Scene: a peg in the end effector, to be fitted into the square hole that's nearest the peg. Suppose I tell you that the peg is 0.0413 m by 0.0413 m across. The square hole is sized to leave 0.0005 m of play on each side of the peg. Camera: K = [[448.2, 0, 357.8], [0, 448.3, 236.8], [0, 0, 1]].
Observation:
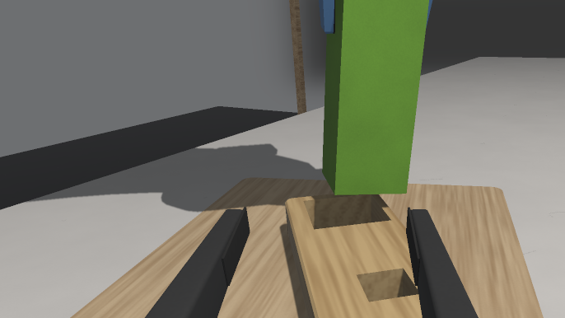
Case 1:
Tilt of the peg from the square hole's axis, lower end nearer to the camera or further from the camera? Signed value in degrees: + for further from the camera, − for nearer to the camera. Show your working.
If it were straight, the peg would be seen about 71° from end-on
It's seen about 72° from end-on
Its top leans 72 - 71 = 1° further from the camera, so its lower end points nearer to the camera
Answer: -1
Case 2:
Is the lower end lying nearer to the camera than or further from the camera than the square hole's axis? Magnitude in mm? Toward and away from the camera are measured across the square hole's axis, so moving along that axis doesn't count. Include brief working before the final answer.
Lower end at (362, 182), square hole at (344, 210)
Gap along the axis ≈ 10.7 mm
Pushed straight in, it lands at (362, 199)
Its miss has a component of 10.1 px further from the camera
Scale that way ≈ 0.63 px/mm
Offset = 10.1 / 0.63 = 16.0 mm
Answer: further, 16.0 mm
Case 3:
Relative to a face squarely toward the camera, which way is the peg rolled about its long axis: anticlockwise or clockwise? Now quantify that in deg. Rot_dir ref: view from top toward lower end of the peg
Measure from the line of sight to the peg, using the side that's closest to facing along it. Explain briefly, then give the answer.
Across its lower end, its midline runs from (328, 183) to (395, 182)
Square to the camera, that would run from (327, 180) to (396, 185)
So it's rolled about 15° anticlockwise
Answer: anticlockwise, 15 degrees
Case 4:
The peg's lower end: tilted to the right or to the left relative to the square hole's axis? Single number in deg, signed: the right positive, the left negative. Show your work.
Lower end at (362, 182)
50 mm back along its center line: (368, 95)
If it were straight, that would be at (360, 95)
The difference has a component of 7.8 px to the right
At about 1.83 px/mm, that's 7.8 / 1.83 = 4.3 mm
Its top leans asin(4.3 / 50) = 5° that way, so its lower end points to the left
Answer: -5
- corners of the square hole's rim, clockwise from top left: (303, 200), (371, 193), (391, 220), (313, 229)
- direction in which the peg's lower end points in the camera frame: [-0.07, 0.91, 0.42]
